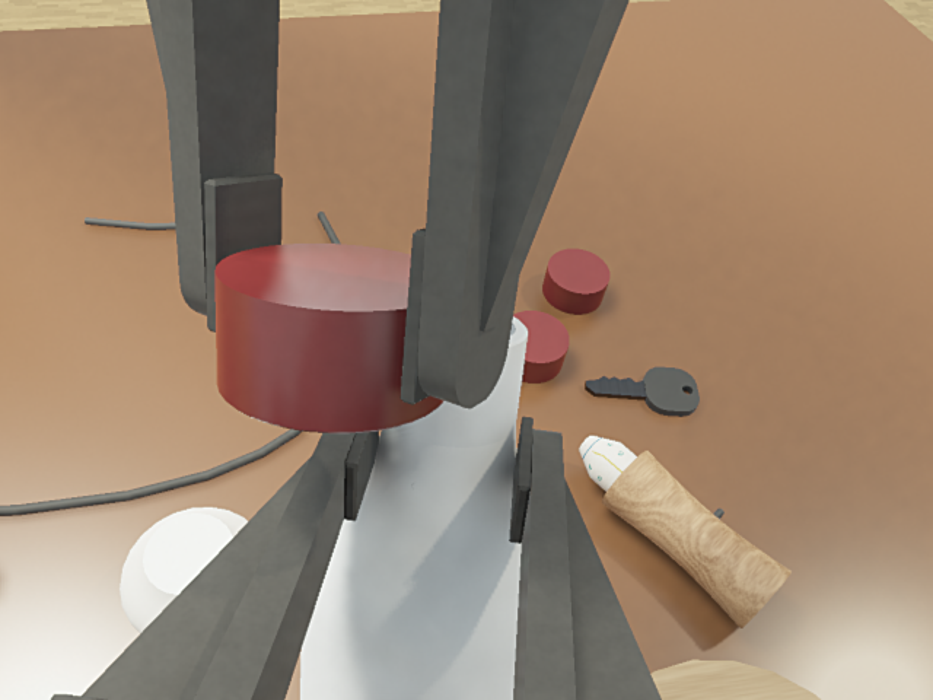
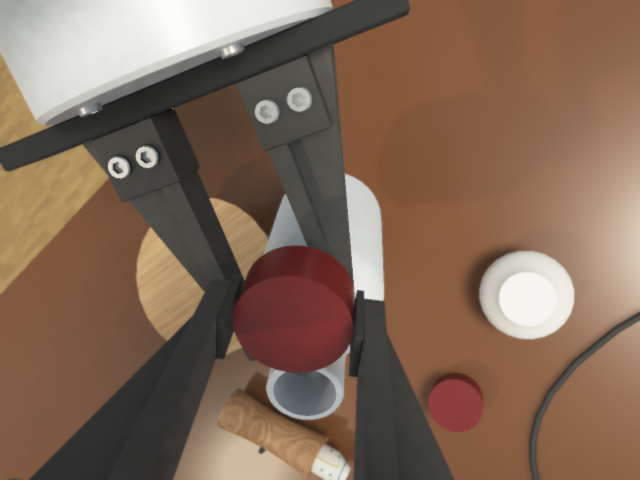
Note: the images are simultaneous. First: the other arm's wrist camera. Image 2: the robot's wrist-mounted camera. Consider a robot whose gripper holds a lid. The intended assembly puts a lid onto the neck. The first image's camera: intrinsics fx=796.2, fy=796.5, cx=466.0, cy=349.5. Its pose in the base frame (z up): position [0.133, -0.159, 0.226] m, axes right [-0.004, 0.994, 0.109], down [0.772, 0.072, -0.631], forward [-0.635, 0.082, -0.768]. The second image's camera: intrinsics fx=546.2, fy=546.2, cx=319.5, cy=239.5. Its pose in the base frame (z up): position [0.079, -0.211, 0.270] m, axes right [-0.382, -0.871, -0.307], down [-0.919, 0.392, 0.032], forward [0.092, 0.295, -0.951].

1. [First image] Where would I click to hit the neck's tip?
(460, 322)

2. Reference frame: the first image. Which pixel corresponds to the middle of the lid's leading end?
(335, 382)

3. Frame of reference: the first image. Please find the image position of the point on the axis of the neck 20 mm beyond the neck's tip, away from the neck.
(473, 183)

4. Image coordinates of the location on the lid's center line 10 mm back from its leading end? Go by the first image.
(339, 295)

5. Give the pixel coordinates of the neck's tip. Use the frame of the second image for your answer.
(304, 392)

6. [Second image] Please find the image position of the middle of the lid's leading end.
(299, 292)

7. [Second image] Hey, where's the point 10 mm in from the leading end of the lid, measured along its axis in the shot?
(294, 319)

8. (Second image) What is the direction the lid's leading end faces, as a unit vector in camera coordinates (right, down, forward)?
[0.08, -0.48, 0.87]

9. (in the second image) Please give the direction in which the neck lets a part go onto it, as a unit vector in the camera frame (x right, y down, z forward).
[0.08, -0.48, 0.87]

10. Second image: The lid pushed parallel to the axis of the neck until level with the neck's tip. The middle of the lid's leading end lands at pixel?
(300, 288)

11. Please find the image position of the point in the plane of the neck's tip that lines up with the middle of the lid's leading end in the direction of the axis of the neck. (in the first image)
(334, 397)

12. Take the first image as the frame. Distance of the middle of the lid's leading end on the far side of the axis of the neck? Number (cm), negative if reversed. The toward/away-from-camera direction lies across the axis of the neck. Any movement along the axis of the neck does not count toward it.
-2.84

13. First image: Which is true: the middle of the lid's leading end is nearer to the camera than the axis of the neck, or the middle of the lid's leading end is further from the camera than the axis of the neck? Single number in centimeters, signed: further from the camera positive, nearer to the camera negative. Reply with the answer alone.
-2.84
